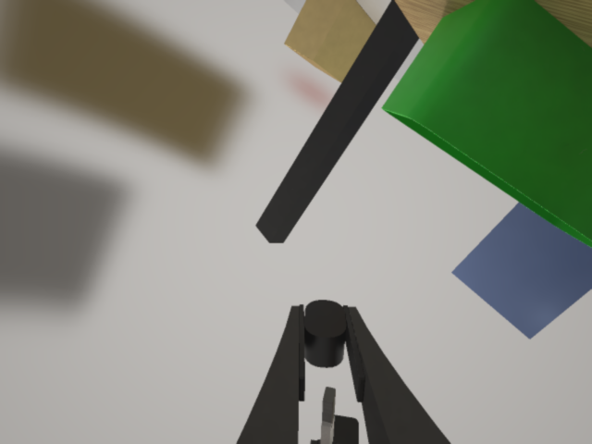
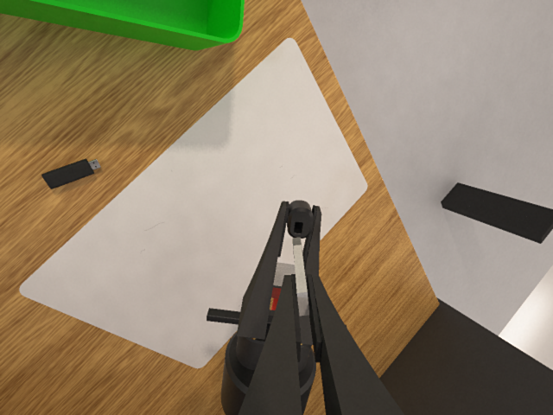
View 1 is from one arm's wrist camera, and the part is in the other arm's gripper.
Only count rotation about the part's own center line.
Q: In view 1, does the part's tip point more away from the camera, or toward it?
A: toward
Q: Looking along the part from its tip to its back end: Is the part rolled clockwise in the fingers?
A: yes
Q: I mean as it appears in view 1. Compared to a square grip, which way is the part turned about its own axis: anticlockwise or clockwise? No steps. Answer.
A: clockwise
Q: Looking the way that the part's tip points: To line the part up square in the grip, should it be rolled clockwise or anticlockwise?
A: clockwise
